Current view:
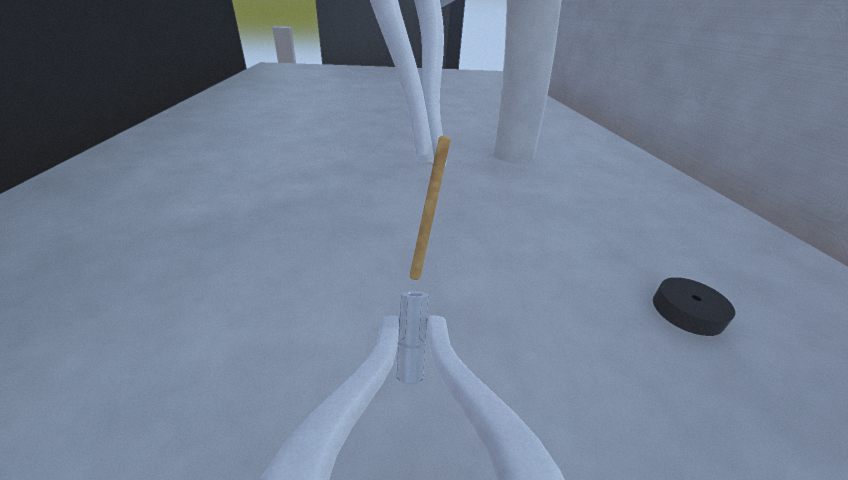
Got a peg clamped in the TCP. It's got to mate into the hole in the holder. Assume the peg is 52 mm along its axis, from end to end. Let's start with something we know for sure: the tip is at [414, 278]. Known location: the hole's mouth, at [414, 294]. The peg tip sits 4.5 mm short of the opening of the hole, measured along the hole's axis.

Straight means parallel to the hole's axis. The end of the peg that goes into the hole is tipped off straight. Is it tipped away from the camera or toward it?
away

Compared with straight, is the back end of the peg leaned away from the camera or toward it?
Toward the camera

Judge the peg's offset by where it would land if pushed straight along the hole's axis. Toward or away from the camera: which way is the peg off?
Away from the camera

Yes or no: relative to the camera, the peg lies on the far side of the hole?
Yes

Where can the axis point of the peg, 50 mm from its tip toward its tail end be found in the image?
[443, 143]

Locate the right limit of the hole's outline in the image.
[421, 294]

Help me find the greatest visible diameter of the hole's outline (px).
14 px

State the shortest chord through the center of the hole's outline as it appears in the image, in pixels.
3 px

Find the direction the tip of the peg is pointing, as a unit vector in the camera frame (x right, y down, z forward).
[-0.21, 0.96, 0.18]

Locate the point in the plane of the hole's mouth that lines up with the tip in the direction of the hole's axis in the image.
[413, 290]

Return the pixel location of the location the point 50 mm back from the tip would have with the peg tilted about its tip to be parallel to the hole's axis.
[422, 142]

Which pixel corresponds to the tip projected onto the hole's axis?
[415, 281]
